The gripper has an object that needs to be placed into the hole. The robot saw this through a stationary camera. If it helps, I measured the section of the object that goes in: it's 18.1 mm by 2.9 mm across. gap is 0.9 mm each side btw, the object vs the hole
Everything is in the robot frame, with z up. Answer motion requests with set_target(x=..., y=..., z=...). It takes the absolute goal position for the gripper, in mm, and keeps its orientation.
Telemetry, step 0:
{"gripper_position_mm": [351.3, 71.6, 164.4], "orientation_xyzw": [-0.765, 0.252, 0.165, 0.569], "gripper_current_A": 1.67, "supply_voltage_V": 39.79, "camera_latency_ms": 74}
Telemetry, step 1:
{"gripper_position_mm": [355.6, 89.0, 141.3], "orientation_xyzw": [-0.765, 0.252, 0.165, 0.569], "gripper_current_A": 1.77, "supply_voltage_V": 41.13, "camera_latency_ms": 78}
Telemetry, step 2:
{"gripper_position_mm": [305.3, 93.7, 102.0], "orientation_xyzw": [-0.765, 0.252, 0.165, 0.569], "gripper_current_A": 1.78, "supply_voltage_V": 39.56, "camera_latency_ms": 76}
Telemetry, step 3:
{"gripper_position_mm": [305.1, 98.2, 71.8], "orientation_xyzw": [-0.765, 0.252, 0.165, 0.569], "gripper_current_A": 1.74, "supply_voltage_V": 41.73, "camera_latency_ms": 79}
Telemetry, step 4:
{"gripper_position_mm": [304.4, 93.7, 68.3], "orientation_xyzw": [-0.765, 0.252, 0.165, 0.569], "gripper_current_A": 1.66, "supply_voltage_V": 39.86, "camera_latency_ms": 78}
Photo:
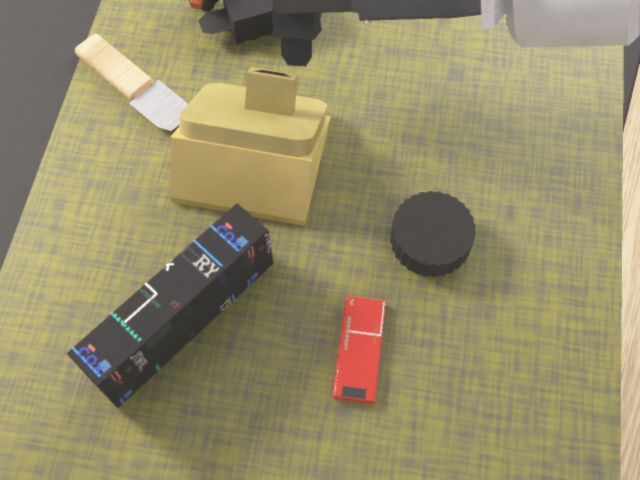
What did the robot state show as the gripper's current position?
[304.4, 93.7, 68.3]
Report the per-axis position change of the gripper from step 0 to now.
[-46.9, 22.1, -96.1]
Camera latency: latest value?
78 ms
